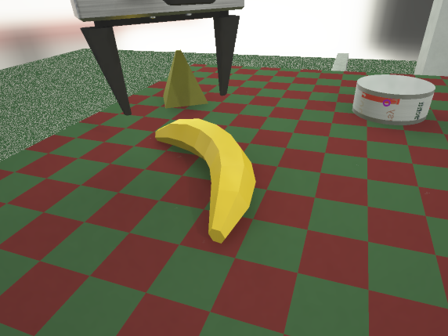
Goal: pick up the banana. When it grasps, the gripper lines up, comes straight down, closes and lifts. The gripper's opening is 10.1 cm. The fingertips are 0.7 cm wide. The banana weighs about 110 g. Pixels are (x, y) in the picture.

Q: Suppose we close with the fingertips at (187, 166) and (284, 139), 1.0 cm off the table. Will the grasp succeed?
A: Yes
